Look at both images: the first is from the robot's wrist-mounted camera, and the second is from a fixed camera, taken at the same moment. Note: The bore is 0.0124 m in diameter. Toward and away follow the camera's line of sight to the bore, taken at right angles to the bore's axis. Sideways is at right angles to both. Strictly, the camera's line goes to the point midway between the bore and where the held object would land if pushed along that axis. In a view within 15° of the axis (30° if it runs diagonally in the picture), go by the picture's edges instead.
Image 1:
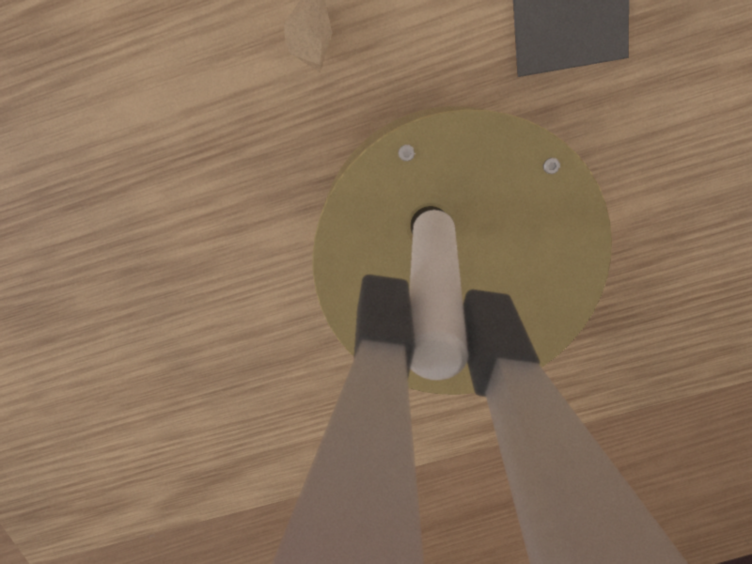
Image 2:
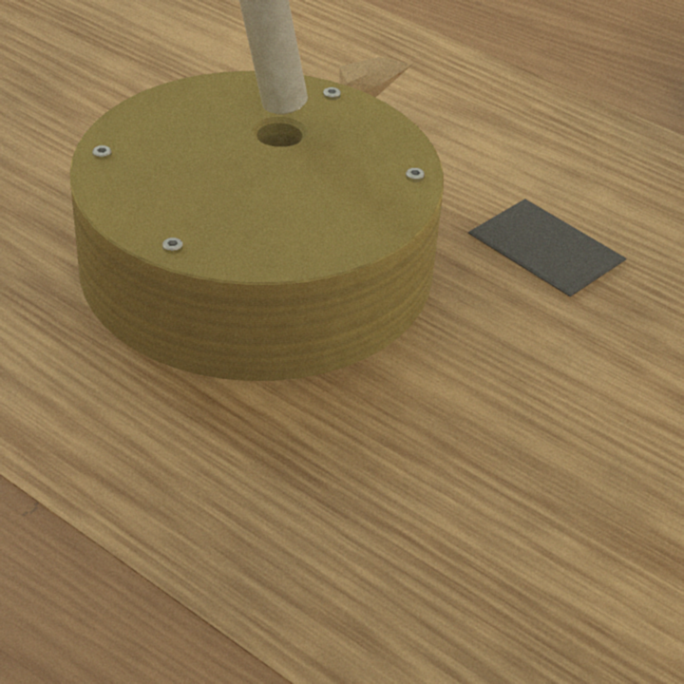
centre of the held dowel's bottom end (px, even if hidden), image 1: (433,227)
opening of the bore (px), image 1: (430,226)
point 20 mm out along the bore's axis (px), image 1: (438,244)
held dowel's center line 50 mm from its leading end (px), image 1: (435,324)
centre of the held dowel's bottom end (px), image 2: (285,104)
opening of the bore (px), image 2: (279,131)
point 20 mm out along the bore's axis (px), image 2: (281,66)
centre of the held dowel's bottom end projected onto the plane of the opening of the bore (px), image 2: (285,130)
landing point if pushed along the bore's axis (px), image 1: (430,221)
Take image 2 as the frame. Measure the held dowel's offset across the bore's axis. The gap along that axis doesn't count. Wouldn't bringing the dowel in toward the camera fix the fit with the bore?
Yes
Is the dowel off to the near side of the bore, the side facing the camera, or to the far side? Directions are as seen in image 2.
far
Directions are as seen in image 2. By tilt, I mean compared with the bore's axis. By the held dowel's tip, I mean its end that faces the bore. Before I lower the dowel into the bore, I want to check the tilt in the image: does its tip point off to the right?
Yes
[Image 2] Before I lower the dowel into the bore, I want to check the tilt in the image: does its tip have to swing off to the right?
No
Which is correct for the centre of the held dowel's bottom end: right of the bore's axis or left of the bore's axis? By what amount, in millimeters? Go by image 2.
right, 1.4 mm
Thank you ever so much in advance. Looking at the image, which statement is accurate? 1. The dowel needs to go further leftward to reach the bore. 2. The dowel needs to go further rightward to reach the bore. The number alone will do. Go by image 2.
1
